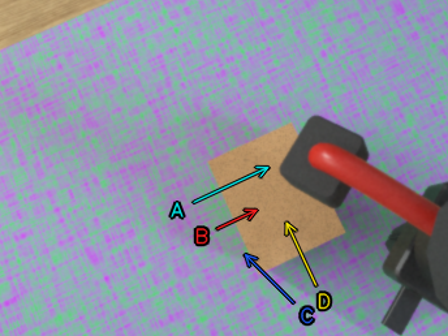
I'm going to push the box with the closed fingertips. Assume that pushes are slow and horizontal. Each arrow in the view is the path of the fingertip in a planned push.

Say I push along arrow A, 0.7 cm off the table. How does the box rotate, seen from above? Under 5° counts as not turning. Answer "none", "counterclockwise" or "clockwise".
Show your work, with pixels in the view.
The push goes from (193, 202) to (267, 167).
In the view, it goes mostly right.
The center of mass is at (275, 198).
The push's line passes above the center of mass.
Pushing right, above the center of mass, turns it clockwise.
Answer: clockwise
